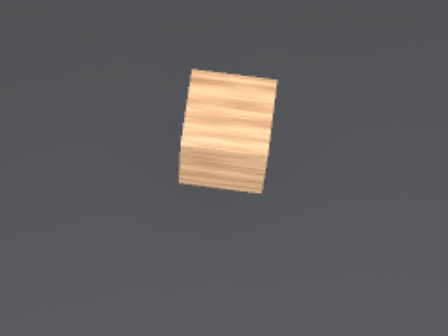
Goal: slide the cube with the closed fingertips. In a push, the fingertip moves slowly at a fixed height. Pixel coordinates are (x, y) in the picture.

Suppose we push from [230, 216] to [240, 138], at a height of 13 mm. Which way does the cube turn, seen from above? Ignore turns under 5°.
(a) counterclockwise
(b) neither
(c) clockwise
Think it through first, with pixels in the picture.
In the picture, it goes mostly up.
The center of mass is at [227, 132]. Projected to the push's height, it's at [226, 137].
The push's line passes right of the center of mass.
Pushing up, right of the center of mass, turns it counterclockwise.
Answer: a
